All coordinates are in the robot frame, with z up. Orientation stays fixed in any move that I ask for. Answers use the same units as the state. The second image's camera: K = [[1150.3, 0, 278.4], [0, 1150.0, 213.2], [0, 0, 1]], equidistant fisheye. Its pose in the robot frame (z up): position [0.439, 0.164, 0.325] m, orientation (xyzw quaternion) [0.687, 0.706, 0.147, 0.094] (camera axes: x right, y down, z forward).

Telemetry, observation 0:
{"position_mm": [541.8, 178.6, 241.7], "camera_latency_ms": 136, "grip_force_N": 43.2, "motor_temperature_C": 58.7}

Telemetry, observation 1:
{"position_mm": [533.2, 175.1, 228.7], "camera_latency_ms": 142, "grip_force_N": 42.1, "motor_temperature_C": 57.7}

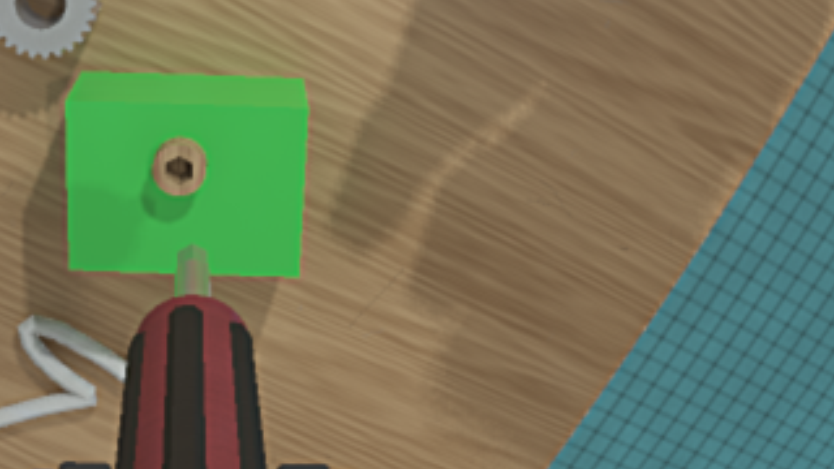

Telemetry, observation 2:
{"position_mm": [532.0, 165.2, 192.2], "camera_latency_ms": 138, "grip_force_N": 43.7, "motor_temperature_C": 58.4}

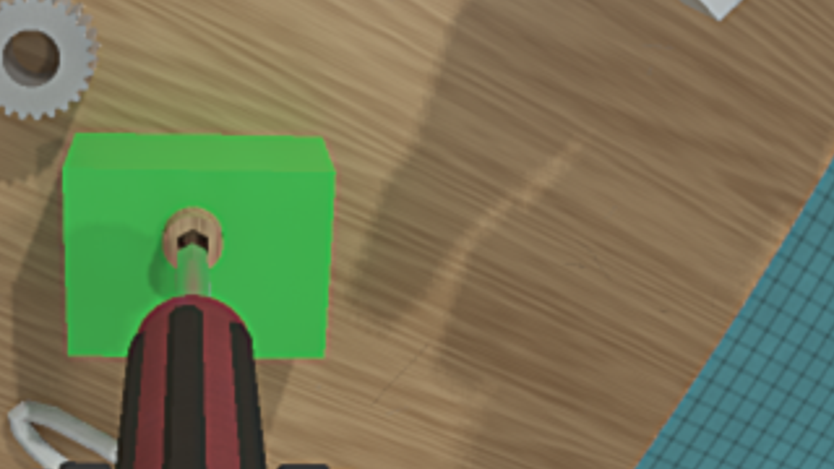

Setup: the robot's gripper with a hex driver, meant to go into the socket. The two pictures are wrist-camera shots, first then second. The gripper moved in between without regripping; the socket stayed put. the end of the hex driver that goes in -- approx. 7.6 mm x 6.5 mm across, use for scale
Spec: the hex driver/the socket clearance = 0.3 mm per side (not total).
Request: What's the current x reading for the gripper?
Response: 532.0 mm
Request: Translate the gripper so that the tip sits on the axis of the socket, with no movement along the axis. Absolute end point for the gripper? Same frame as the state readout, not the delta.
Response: [532.2, 165.2, 192.2]
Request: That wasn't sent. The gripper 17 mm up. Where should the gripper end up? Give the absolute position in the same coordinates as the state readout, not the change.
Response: [532.0, 165.2, 209.2]
